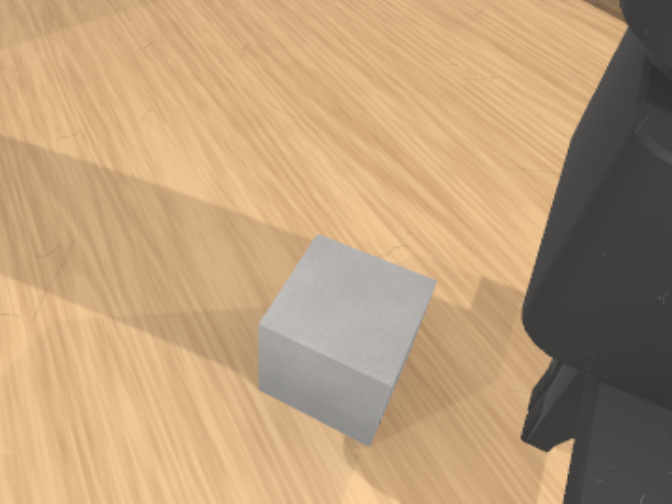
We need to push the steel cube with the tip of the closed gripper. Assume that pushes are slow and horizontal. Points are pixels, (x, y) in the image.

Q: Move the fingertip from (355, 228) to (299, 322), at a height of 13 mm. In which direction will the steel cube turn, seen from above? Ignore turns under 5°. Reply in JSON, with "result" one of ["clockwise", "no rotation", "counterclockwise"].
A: {"result": "counterclockwise"}
